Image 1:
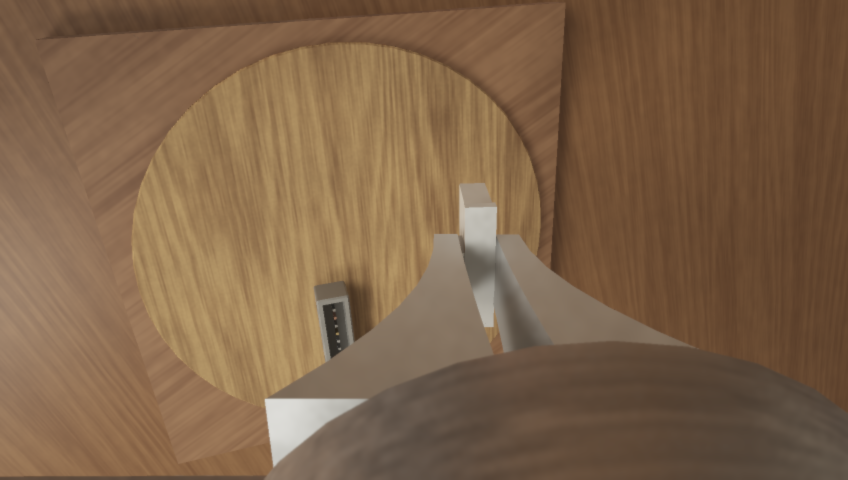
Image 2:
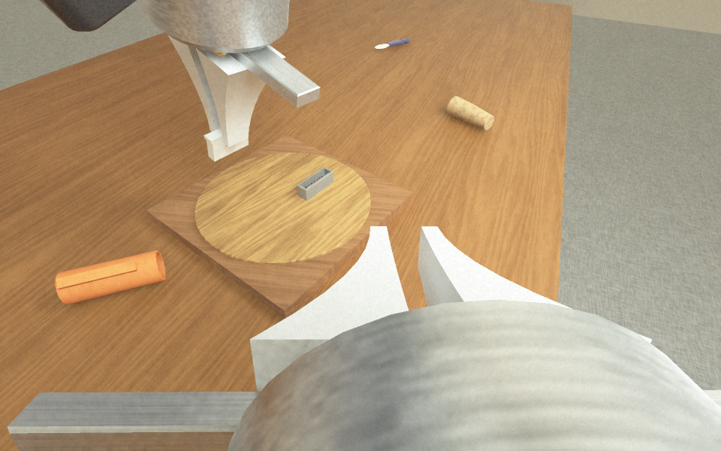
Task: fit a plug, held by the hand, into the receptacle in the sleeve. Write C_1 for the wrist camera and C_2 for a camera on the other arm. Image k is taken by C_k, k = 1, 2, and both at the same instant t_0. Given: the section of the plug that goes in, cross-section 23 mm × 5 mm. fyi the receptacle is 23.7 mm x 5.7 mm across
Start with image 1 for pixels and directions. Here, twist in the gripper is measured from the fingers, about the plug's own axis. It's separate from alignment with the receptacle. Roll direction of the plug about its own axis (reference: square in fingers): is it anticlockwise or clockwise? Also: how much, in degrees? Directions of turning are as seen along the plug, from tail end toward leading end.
anticlockwise, 3 degrees

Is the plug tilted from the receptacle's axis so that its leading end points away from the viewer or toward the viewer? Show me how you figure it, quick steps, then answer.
Leading end at (471, 235)
10 mm back along its center line: (476, 257)
If it were straight, that would be at (489, 256)
The difference has a component of 3.8 px toward the viewer
At about 4.45 px/mm, that's 3.8 / 4.45 = 0.9 mm
Its tail end leans asin(0.9 / 10) = 5° that way, so its leading end points away from the viewer
So: away

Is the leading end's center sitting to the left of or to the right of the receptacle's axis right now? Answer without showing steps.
right

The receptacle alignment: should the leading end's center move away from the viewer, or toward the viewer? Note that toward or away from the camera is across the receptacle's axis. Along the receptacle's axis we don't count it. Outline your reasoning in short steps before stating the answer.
Image 1: leading end at (471, 235), receptacle at (338, 340)
Image 2: leading end at (229, 150), receptacle at (315, 177)
Let g be the gap along the axis, d the offset away from image 1's camera, and s the offset to the right in image 1
s ≈ 38.1 mm
In image 1 it looks -13.9 mm out along the axis: 0.58 g + 0.8 d - 0.18 s = -13.9
In image 2 it looks 17.7 mm out along the axis: 0.81 g + 0.51 d + 0.27 s = 17.7
Solving: g = 27.0 mm, d = -28.4 mm
So: away

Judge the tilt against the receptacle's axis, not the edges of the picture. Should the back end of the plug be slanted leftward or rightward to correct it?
It should be slanted rightward.

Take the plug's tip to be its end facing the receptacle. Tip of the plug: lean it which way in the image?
Left
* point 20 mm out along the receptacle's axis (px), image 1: (349, 388)
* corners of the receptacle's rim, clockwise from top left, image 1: (322, 305), (344, 301), (353, 373), (333, 378)
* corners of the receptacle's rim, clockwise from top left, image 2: (299, 184), (324, 168), (330, 171), (305, 188)
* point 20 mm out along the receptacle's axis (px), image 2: (313, 150)
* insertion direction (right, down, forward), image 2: [-0.04, 0.73, 0.69]
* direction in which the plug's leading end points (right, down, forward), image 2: [-0.22, 0.59, 0.78]
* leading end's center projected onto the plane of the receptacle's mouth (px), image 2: (238, 188)
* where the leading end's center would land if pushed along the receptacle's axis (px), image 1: (434, 192)

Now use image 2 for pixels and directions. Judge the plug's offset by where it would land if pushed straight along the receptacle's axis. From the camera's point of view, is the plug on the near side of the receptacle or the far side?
The near side.

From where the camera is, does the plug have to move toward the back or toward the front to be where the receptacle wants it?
back
